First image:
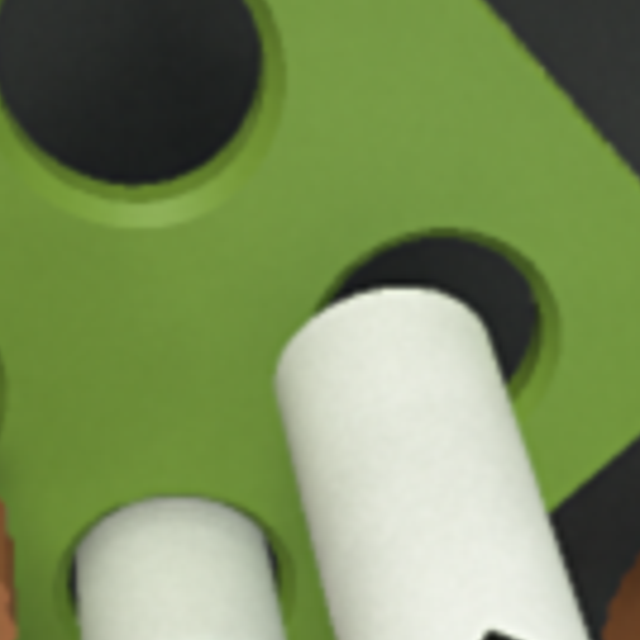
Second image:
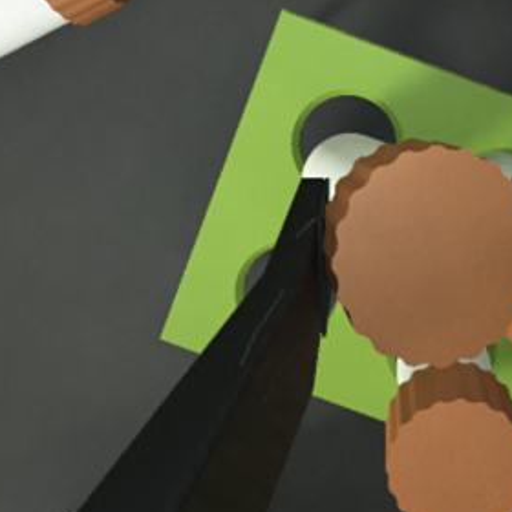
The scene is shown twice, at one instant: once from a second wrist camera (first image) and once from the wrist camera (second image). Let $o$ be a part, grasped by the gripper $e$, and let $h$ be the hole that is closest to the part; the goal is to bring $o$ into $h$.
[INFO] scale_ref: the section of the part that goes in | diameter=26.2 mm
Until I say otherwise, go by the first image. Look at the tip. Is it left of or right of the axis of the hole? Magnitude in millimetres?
Left, 7 mm

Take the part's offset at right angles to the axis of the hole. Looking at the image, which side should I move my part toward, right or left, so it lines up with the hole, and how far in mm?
Right, 7 mm

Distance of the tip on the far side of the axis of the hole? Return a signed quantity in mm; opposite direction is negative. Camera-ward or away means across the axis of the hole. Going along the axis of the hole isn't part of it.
-5

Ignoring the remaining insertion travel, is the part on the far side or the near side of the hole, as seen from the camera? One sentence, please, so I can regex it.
It is on the near side.

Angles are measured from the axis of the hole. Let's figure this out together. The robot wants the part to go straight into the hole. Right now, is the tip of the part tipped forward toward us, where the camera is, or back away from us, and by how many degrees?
Forward toward us, 16 degrees.

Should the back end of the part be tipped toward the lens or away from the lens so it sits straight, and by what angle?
Toward the lens, 16°
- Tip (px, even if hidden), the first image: (381, 367)
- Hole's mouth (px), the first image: (434, 354)
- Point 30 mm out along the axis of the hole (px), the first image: (485, 490)
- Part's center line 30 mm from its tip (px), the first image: (439, 565)
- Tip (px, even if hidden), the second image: (348, 180)
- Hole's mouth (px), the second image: (347, 144)
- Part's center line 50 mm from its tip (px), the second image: (389, 213)
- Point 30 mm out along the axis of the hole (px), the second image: (339, 175)
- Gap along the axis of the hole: 7 mm
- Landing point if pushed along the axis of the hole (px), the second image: (350, 172)
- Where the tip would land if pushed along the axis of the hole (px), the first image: (371, 337)

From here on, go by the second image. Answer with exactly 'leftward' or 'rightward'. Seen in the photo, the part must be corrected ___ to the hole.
leftward

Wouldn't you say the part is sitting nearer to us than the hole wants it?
No
